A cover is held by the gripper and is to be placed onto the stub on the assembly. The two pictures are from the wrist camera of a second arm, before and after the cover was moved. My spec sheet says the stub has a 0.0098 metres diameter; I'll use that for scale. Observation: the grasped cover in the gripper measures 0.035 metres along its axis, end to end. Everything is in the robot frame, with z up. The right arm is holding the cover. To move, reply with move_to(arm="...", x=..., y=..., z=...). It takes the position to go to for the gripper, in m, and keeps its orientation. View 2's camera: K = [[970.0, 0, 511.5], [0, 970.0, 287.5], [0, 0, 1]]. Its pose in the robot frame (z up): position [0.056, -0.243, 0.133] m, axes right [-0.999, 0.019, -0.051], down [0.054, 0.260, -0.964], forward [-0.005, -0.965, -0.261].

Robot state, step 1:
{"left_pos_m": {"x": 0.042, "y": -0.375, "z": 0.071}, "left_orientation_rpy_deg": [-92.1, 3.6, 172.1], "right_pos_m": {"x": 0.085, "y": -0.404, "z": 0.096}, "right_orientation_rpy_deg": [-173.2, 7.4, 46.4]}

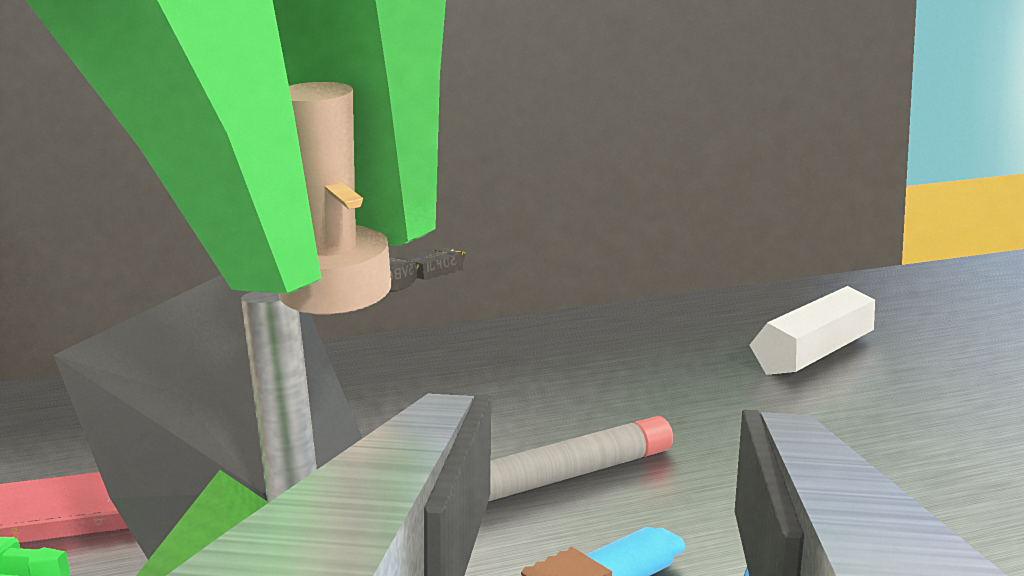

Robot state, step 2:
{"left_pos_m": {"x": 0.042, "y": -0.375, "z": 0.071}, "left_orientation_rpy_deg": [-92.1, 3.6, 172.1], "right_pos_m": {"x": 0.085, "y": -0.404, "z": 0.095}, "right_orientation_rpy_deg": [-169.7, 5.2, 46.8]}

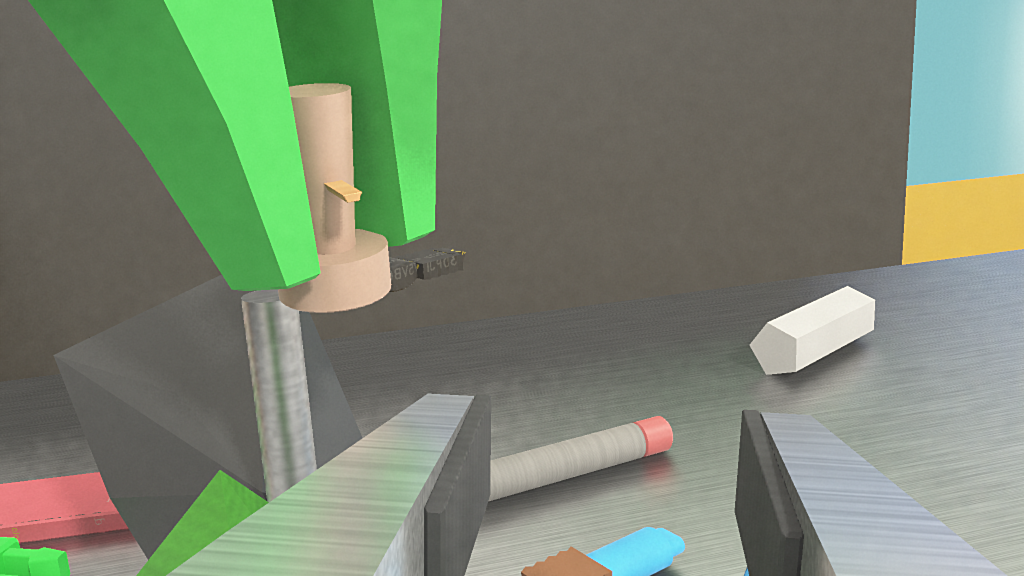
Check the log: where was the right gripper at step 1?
{"x": 0.085, "y": -0.404, "z": 0.096}
